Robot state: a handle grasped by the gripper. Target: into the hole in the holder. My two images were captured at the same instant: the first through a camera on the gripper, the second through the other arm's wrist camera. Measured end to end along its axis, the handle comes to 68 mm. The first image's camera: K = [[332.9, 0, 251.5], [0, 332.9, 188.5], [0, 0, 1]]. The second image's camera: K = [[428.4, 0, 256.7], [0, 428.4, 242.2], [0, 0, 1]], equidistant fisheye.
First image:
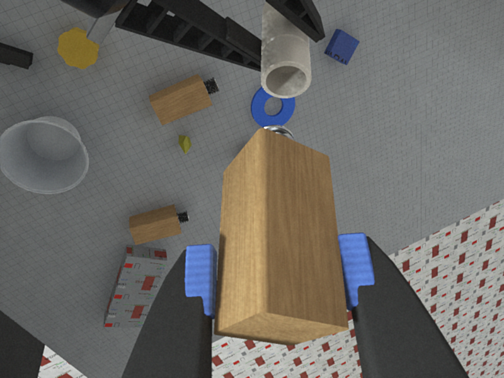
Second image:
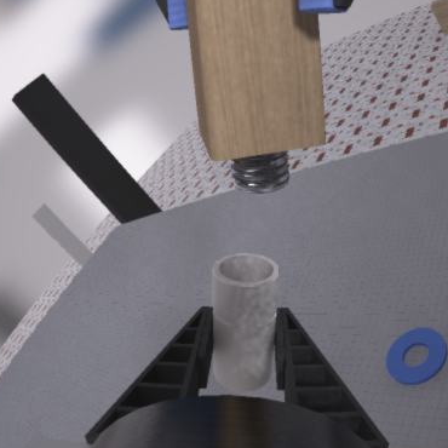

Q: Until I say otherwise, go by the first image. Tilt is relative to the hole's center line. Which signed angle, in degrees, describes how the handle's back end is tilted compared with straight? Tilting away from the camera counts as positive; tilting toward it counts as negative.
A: -9.2°
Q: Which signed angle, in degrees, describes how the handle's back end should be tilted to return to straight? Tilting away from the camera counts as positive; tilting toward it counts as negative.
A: +9.2°
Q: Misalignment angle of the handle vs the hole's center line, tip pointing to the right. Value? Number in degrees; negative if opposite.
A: -1.1
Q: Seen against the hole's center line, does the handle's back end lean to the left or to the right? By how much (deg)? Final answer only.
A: 1.1 deg right
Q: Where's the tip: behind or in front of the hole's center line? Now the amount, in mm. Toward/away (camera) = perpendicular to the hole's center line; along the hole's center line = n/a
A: 0.6 mm in front
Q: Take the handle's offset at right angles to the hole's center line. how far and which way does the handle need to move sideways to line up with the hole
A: 5.1 mm right
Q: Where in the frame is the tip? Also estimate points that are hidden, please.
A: (273, 139)
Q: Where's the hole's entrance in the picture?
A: (286, 81)
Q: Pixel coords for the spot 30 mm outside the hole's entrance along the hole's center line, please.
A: (287, 141)
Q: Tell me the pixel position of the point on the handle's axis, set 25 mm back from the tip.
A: (275, 193)
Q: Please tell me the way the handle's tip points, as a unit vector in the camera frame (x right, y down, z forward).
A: [0.02, -0.81, 0.58]
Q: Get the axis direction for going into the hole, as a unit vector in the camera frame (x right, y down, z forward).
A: [0.03, -0.90, 0.44]
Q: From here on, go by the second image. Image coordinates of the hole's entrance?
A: (246, 268)
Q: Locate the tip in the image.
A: (261, 182)
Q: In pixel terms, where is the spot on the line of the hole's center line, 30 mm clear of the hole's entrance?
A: (249, 174)
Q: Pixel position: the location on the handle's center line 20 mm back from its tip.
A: (255, 111)
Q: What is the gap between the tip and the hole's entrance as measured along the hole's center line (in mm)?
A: 29.1
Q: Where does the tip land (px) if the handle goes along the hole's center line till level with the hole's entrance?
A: (257, 274)
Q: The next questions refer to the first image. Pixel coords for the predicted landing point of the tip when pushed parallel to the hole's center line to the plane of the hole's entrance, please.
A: (273, 81)
